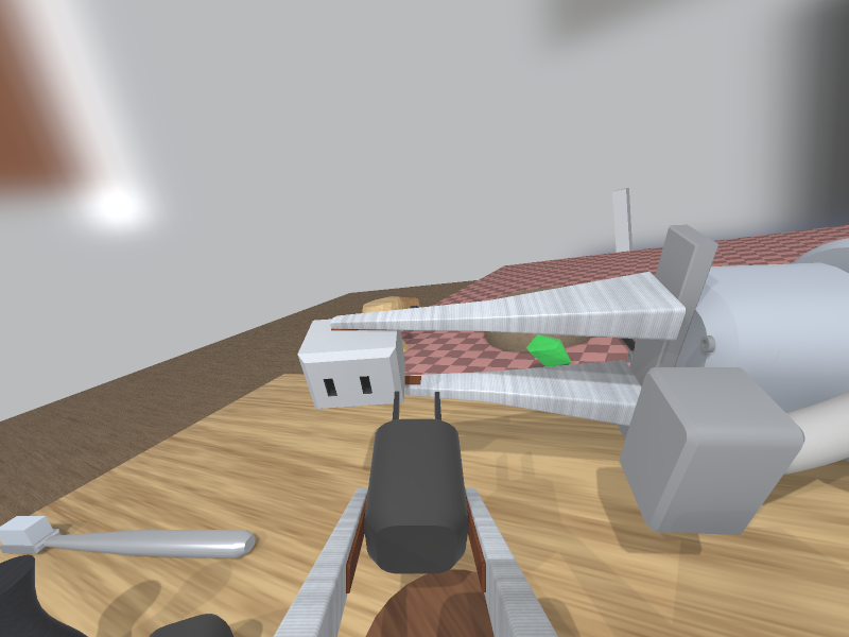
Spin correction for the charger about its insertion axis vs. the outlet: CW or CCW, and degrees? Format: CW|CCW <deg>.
CCW 5

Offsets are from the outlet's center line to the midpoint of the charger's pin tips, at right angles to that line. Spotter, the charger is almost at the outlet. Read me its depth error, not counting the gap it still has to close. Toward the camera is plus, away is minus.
+8.7 mm

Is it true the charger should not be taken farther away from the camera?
No

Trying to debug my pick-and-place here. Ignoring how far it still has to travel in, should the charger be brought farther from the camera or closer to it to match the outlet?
Farther

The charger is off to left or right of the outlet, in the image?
Right
